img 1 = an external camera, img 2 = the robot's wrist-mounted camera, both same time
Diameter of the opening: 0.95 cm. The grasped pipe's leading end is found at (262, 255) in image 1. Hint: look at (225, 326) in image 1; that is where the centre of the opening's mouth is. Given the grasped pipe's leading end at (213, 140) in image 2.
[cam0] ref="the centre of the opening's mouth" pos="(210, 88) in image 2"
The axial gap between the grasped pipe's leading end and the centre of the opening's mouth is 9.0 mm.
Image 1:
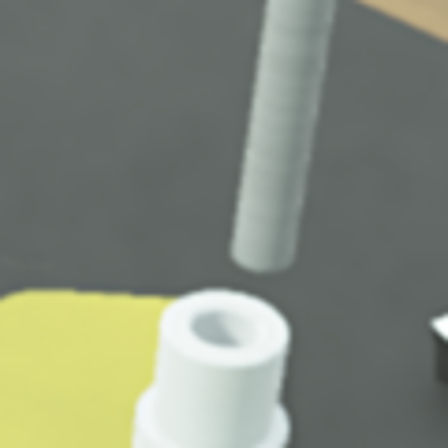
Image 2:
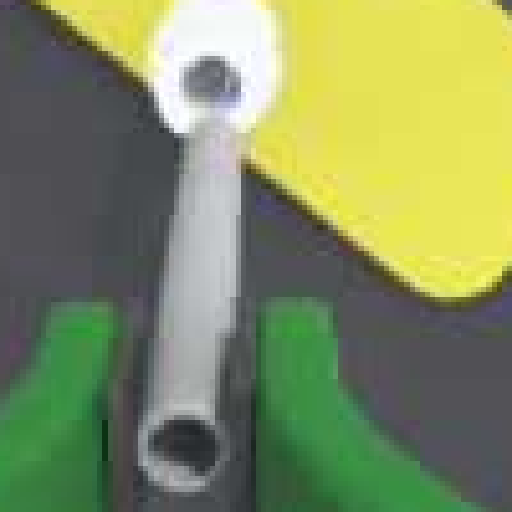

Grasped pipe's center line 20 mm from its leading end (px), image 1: (283, 122)
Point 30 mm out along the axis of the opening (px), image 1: (252, 131)
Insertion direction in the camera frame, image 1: [-0.05, 0.77, 0.64]
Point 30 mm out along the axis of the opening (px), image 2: (202, 134)
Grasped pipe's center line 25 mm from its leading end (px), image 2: (209, 187)
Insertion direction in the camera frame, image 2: [0.01, -0.31, 0.95]
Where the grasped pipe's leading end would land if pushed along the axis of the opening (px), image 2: (215, 126)
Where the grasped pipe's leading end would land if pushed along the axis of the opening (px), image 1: (254, 310)
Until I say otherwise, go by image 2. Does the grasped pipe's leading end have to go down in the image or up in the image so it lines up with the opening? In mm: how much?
5.9 mm up
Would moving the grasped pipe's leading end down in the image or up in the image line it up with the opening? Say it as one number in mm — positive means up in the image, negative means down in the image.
5.9
